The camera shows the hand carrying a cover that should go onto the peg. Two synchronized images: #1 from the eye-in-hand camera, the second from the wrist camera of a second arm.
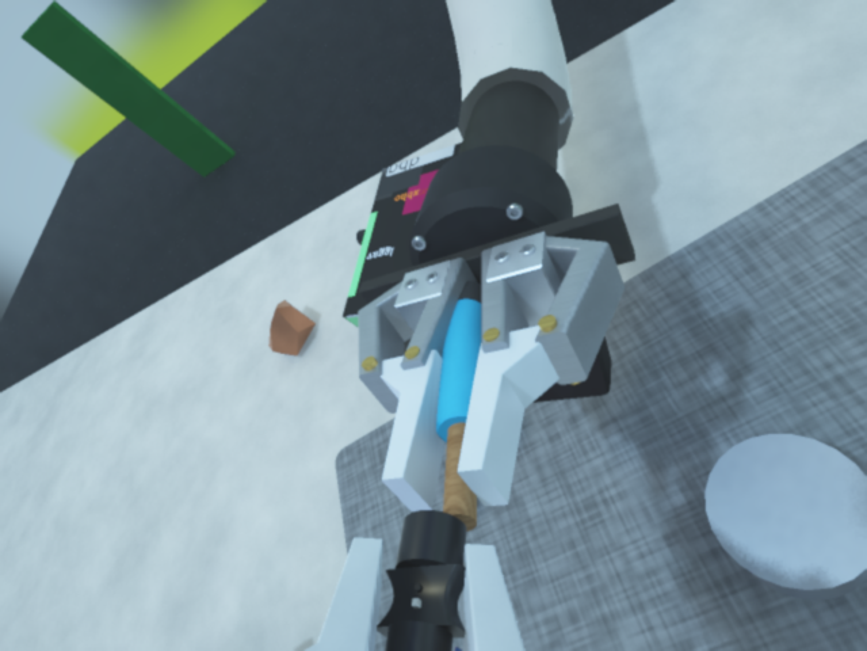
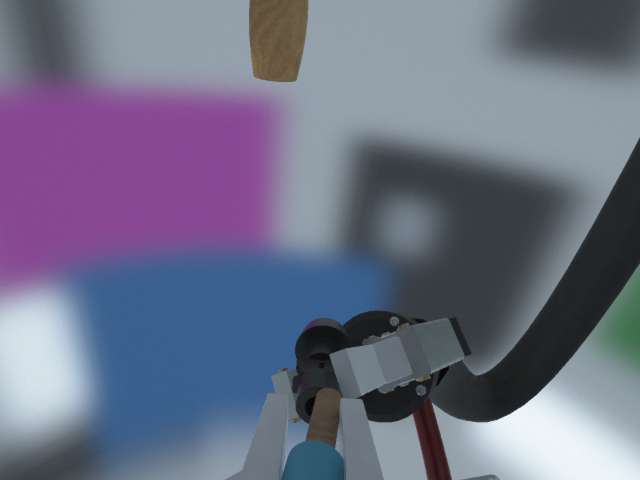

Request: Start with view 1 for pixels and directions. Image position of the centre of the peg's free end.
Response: (459,523)
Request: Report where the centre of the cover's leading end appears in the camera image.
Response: (435,524)
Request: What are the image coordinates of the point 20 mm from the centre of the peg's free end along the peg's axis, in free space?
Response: (456,619)
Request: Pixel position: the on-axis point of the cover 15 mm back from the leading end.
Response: (425,598)
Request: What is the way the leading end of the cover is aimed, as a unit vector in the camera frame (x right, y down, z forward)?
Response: [0.14, -0.69, 0.71]
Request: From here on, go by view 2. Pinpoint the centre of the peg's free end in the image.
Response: (329,399)
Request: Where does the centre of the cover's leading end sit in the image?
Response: (317,407)
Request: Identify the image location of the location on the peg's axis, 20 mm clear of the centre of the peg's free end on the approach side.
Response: (336,363)
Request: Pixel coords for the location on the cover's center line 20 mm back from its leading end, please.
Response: (321,369)
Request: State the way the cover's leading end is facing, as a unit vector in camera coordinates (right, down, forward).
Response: [-0.07, 0.24, -0.97]
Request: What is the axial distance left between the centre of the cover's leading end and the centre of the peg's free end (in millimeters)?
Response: 2.3 mm
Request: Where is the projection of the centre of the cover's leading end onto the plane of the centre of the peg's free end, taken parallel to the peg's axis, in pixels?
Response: (316,412)
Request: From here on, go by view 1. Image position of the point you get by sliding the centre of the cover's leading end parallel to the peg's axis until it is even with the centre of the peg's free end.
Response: (435,514)
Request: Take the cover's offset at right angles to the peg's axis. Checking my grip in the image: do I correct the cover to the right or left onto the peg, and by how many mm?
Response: Right, 5.3 mm
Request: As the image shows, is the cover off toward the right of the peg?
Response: No
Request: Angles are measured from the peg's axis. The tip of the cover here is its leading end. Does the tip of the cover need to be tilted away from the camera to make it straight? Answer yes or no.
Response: yes
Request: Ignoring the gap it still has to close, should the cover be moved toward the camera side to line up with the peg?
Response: No
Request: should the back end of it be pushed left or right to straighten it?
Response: right
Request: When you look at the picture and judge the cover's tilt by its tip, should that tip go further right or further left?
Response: The tip should go further left.
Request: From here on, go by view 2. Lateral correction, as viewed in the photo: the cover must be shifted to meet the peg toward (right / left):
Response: Right
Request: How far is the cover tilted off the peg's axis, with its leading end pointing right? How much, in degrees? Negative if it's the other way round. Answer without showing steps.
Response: 5
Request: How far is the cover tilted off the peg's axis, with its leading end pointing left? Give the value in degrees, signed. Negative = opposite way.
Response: -5
